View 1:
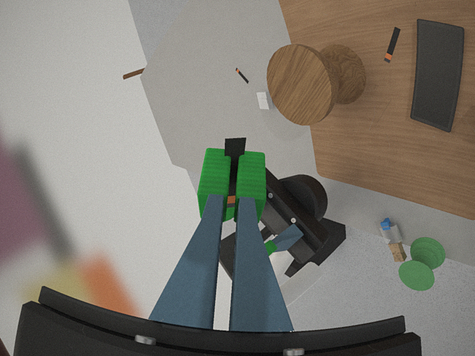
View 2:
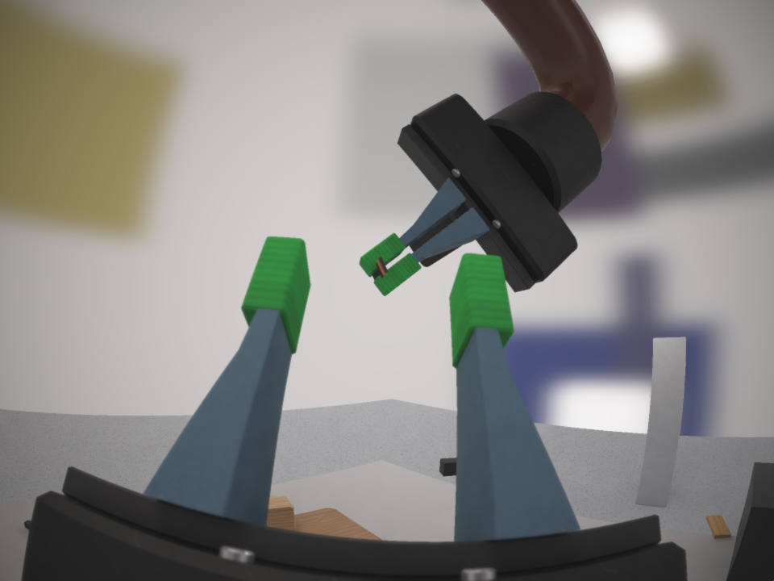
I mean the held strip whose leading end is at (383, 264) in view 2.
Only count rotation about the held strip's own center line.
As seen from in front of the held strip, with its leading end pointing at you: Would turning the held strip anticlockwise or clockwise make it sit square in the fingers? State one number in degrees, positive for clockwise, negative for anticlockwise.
-13
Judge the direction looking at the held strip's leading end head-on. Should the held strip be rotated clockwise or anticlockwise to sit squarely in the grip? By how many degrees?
anticlockwise, 13°
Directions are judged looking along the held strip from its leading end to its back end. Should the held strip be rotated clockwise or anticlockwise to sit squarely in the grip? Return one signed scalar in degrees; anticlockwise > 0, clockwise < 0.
13
